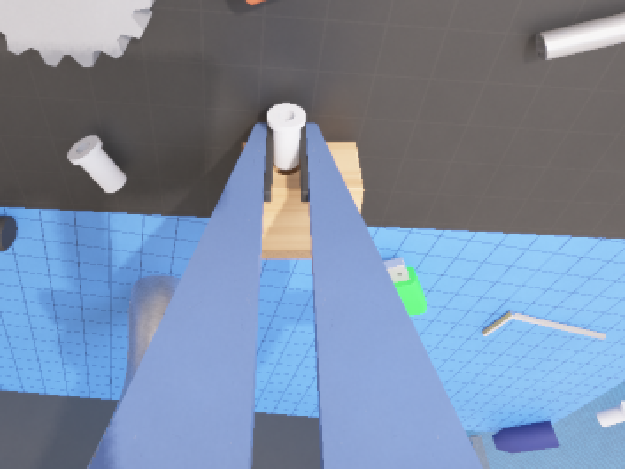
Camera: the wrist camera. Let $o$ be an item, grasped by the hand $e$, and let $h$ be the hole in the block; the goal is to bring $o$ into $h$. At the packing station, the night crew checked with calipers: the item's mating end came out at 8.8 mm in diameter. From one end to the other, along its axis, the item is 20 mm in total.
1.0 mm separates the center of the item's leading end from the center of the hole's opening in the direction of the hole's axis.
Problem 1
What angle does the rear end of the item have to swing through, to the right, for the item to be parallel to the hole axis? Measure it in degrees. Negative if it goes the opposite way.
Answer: 0
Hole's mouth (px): [286, 163]
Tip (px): [286, 160]
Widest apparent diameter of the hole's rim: 31 px
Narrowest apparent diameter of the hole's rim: 22 px
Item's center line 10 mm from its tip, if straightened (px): [286, 138]
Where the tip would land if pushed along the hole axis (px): [286, 162]
